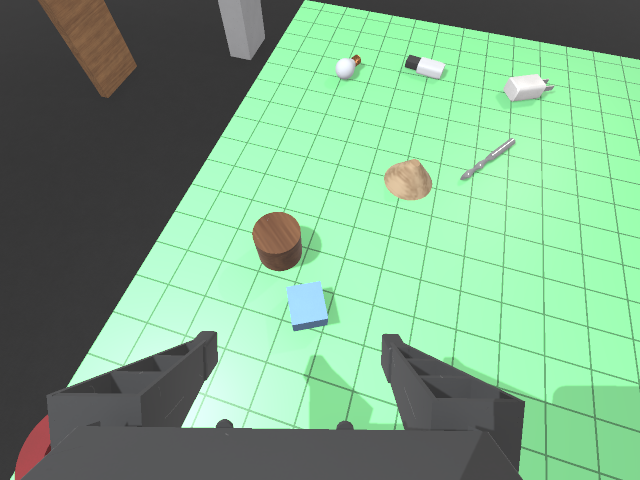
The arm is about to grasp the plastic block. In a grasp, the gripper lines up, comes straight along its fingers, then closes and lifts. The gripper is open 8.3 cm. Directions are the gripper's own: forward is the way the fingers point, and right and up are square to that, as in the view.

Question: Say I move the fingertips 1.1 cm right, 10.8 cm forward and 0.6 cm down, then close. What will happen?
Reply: It's held firmly, and lifts cleanly.

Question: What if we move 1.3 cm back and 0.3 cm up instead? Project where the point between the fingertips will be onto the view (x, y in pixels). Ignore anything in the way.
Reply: [298, 354]

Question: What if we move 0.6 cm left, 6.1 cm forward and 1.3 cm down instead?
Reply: [295, 327]

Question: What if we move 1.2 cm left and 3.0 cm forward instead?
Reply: [282, 326]
